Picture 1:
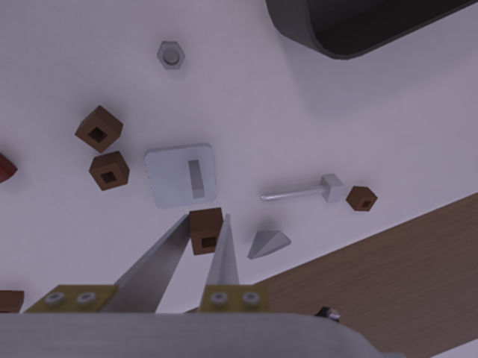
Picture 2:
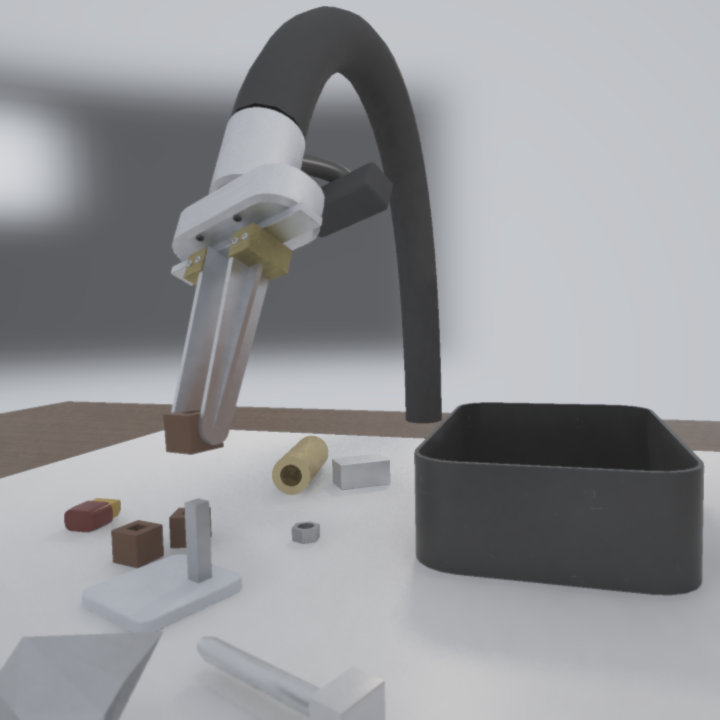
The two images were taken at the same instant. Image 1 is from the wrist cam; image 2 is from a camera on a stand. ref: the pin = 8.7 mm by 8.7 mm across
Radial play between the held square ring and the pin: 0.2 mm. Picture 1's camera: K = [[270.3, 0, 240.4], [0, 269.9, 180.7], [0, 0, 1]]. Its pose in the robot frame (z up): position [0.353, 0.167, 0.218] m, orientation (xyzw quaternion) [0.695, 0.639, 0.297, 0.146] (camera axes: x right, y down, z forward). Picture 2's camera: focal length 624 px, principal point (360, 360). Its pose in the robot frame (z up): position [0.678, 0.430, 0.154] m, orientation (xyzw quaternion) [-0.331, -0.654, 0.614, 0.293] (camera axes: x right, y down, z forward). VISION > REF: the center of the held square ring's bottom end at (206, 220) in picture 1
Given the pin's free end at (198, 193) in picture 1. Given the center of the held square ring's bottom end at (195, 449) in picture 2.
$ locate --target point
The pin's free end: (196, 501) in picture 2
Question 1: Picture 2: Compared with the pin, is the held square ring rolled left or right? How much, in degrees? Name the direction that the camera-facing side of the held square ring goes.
0°

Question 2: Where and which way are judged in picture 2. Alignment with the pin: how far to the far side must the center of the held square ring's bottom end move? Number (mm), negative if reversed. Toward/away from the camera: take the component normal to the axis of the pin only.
3

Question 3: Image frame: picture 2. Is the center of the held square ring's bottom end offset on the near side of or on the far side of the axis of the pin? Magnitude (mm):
3 mm to the near side

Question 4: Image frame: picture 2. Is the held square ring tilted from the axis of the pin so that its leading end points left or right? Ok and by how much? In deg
2° right

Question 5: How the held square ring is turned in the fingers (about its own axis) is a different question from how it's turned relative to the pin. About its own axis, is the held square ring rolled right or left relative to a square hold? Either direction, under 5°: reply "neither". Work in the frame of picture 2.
neither
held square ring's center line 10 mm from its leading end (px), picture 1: (207, 231)
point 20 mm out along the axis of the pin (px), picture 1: (201, 211)
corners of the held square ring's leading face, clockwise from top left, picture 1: (188, 210), (221, 206), (222, 228), (192, 233)
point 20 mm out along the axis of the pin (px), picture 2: (195, 463)
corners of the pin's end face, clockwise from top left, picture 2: (184, 502), (198, 498), (209, 500), (195, 505)
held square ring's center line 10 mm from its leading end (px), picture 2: (193, 430)
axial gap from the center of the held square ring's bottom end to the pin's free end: 27 mm
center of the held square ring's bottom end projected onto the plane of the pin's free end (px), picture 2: (197, 502)
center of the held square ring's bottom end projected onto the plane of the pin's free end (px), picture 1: (201, 194)
